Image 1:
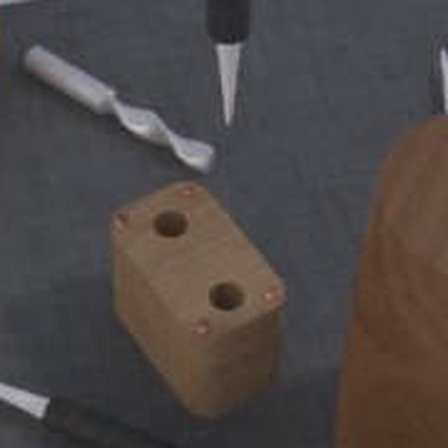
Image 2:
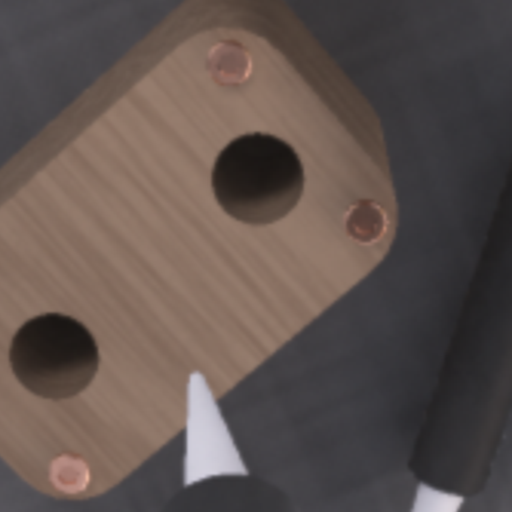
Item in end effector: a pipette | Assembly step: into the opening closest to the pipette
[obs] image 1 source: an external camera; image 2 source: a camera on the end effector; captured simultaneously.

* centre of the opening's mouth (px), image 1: (226, 296)
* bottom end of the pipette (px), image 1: (228, 121)
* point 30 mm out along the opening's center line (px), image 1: (228, 237)
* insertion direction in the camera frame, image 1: [-0.03, 0.61, 0.79]
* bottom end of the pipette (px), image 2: (196, 380)
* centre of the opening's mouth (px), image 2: (257, 179)
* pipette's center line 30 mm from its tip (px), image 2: (218, 494)
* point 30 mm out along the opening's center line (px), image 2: (254, 238)
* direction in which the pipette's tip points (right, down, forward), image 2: [-0.09, -0.42, 0.90]
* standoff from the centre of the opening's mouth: 77.7 mm
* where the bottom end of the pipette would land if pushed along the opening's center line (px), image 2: (220, 190)
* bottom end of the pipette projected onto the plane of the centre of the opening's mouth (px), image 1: (224, 284)

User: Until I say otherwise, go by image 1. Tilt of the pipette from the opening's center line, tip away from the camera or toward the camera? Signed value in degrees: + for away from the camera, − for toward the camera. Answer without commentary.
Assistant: +5

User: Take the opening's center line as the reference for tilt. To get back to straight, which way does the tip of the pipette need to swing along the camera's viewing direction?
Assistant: Toward the camera

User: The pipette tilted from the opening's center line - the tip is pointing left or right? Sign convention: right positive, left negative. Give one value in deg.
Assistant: +1

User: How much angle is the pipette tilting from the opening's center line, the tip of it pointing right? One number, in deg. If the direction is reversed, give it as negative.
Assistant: +1

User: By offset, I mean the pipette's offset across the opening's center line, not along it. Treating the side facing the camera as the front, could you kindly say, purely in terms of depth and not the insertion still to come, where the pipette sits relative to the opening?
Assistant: Behind it

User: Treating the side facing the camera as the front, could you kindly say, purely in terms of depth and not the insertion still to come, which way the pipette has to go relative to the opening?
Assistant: Toward the front

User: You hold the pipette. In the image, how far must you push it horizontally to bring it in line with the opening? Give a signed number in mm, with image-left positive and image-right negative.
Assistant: -0.8 mm

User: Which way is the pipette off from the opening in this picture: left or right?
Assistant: left

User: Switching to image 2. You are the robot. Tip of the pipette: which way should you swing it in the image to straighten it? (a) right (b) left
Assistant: a
